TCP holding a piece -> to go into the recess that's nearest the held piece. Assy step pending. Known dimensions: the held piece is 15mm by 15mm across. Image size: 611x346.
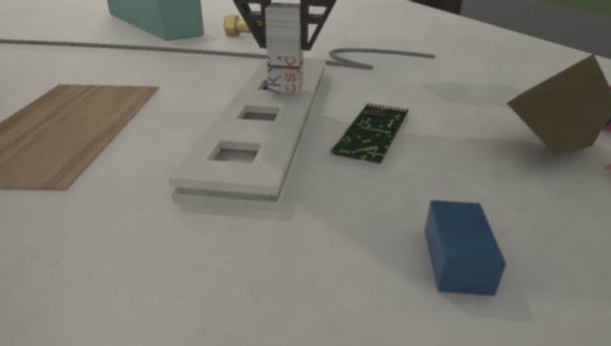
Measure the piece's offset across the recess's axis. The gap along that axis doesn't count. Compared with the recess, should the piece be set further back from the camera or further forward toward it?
Further back
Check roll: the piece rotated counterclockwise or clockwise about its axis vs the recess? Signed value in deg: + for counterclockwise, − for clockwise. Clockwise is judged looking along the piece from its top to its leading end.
1
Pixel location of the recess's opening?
(276, 85)
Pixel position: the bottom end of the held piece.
(286, 88)
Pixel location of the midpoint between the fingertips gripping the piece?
(285, 48)
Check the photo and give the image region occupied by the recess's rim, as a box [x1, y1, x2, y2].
[256, 79, 294, 91]
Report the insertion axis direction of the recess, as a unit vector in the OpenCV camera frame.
[-0.03, 0.84, 0.54]
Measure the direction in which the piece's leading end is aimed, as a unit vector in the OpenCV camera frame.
[-0.03, 0.84, 0.54]
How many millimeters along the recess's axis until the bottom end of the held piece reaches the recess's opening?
2.1 mm
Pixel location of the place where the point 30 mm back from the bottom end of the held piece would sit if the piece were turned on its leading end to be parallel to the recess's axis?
(285, 25)
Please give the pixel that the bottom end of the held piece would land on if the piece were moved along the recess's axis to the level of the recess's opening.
(286, 93)
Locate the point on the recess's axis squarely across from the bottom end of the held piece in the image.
(276, 81)
